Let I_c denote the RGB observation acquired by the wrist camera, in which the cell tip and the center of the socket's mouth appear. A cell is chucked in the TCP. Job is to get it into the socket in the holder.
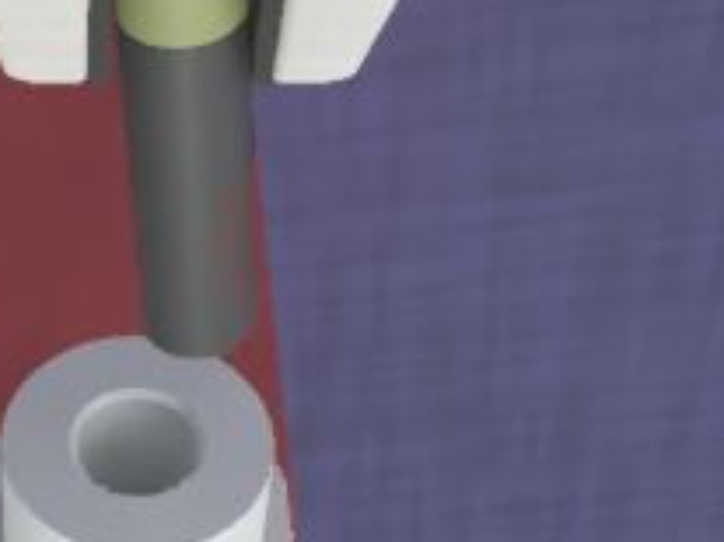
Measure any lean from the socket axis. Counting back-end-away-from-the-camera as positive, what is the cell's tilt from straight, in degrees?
4 degrees
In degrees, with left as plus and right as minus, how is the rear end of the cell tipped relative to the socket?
+6°
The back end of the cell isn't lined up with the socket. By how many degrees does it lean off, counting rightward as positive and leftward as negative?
-6°
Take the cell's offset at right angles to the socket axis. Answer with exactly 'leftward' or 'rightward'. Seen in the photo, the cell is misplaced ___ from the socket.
rightward
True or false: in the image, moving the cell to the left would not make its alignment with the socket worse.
True
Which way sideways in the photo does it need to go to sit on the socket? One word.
left
